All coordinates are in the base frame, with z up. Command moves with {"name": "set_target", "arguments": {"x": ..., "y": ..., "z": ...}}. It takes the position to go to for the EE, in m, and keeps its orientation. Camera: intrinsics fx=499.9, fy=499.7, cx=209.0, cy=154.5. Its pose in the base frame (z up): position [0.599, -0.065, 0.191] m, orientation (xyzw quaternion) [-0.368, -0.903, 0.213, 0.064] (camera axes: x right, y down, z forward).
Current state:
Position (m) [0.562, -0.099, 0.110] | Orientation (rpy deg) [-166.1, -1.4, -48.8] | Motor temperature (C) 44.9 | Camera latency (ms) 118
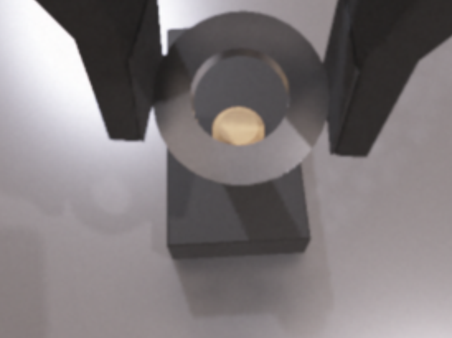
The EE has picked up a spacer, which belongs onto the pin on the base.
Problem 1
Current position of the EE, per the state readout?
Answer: [0.562, -0.099, 0.110]

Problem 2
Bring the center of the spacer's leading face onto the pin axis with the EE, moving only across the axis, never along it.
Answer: {"name": "set_target", "arguments": {"x": 0.544, "y": -0.116, "z": 0.110}}
